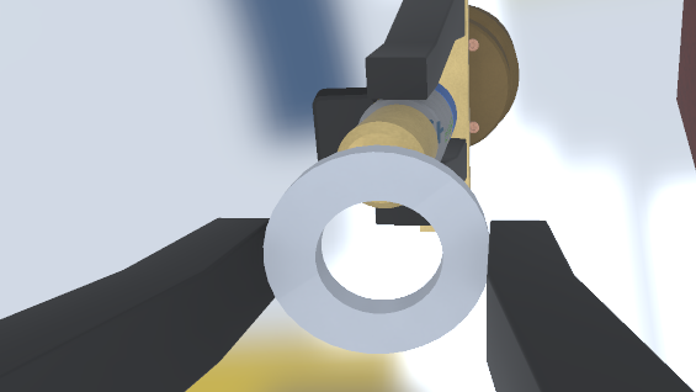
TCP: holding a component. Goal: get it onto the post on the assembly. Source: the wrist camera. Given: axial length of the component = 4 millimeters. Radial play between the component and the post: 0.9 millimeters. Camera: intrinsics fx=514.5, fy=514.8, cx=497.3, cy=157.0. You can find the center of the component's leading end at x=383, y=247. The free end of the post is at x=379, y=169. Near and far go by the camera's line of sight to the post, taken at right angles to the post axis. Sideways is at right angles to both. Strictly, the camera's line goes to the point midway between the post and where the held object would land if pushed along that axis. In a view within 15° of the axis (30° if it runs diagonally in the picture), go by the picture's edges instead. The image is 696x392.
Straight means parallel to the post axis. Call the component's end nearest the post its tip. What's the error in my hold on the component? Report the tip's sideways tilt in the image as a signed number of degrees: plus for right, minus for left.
-5°

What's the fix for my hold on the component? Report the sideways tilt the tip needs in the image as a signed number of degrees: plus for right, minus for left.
5°

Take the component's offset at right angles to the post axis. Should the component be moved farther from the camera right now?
No

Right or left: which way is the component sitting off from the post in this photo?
right

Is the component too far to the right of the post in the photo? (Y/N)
Y

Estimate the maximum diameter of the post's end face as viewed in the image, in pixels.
74 px

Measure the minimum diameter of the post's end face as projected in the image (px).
68 px

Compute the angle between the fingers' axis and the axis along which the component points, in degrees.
7°

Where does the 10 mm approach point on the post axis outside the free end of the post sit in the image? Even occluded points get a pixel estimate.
x=367, y=185

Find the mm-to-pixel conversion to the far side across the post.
4.5

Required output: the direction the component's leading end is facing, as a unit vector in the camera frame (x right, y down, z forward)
[-0.10, -0.29, 0.95]

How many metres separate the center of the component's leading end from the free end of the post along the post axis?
0.0188 m

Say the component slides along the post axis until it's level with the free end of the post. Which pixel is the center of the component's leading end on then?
x=402, y=206
